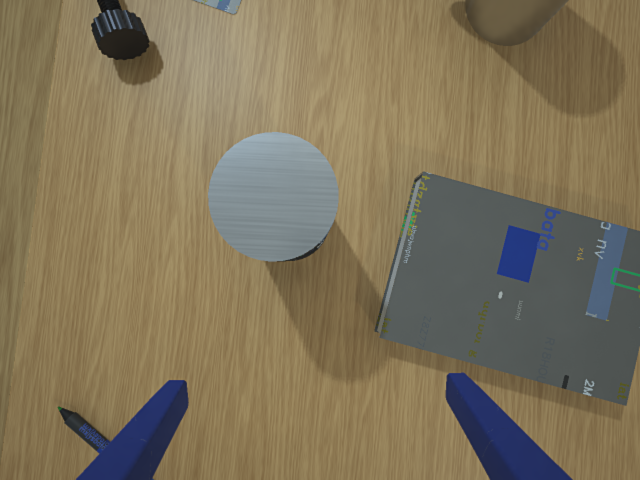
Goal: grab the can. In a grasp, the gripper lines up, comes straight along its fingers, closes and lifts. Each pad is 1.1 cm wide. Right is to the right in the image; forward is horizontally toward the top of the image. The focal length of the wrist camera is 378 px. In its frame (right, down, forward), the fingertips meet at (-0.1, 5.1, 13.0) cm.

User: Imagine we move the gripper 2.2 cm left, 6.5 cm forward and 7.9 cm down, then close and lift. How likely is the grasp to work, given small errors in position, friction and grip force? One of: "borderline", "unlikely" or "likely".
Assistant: likely

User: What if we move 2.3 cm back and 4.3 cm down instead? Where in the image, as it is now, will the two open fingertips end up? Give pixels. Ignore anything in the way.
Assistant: (218, 411) and (414, 406)

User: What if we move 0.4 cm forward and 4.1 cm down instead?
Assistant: (218, 351) and (414, 346)
